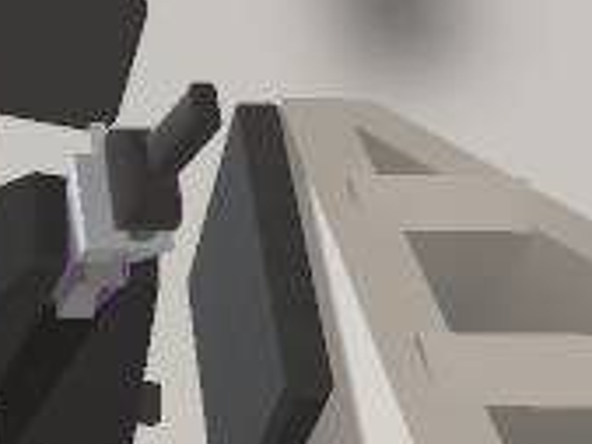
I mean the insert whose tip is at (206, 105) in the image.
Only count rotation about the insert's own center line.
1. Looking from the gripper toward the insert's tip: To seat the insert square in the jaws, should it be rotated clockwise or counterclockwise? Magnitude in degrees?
8° counterclockwise

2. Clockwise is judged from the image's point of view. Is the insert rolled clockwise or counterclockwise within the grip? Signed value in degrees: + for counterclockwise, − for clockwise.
8
